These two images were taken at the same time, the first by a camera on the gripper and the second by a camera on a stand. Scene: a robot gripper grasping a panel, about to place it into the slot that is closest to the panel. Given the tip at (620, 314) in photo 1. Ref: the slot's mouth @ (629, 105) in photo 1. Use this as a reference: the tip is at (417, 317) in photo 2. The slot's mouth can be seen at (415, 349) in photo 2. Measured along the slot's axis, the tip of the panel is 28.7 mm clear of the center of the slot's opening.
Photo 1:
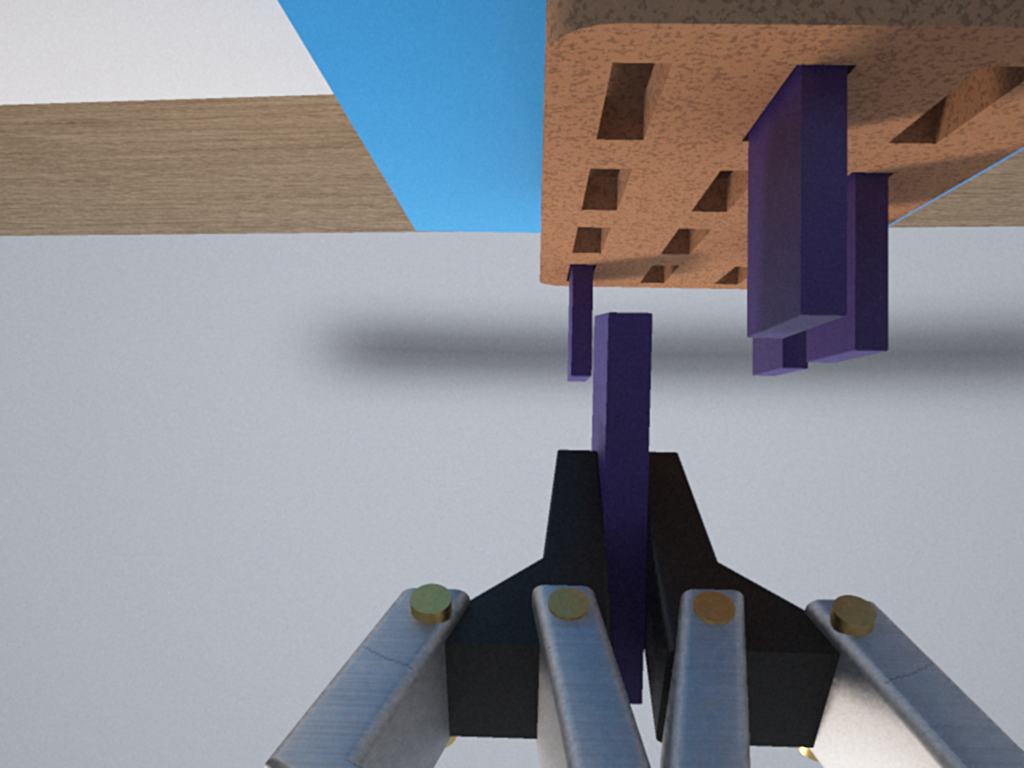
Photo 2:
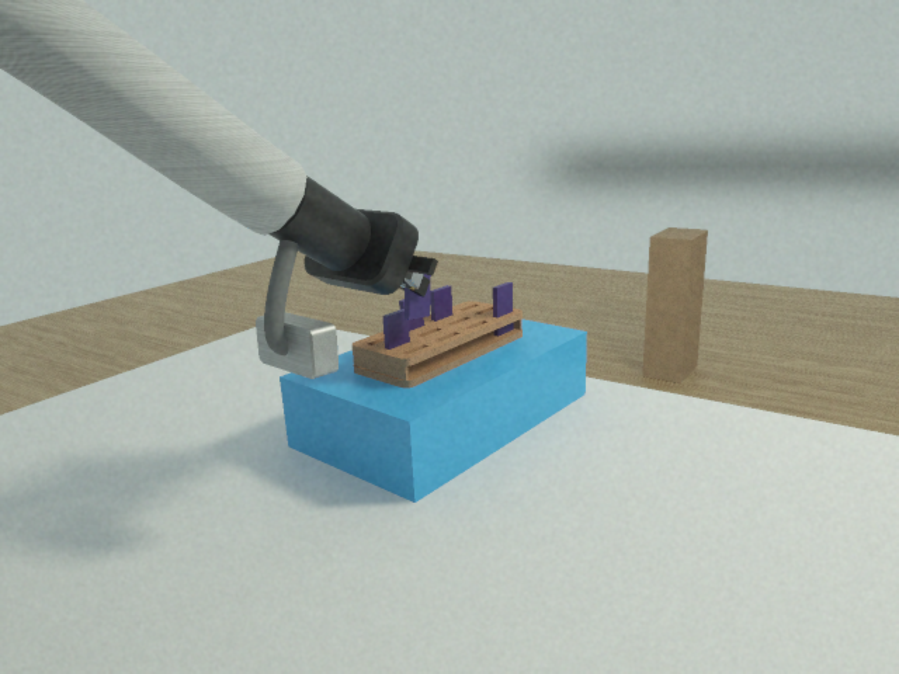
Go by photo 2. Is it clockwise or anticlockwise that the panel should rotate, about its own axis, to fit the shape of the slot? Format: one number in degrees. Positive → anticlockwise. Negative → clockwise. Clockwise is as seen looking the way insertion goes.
0
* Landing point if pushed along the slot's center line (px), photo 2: (419, 348)
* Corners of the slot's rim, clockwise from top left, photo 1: (612, 62), (672, 63), (643, 140), (596, 139)
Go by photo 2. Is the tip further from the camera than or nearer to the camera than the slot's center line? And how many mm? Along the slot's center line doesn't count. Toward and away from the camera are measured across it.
Further, 2.6 mm
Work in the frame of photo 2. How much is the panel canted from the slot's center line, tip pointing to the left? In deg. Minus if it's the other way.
4
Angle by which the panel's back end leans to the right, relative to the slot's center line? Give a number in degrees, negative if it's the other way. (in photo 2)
4
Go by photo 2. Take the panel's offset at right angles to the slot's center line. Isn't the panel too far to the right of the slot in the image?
Yes
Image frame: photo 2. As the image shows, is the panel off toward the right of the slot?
Yes
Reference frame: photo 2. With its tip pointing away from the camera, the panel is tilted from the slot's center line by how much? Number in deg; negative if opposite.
-5
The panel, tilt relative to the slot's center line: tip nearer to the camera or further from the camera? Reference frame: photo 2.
Nearer
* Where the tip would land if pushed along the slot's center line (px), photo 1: (623, 116)
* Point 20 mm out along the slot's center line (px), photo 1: (627, 248)
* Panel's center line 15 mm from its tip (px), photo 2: (417, 300)
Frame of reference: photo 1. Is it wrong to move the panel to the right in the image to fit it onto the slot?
No
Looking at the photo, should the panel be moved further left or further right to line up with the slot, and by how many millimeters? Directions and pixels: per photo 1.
Further right, 0.9 mm
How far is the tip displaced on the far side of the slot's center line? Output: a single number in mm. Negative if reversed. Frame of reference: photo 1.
4.0
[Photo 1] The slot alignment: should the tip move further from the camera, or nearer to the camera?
Nearer
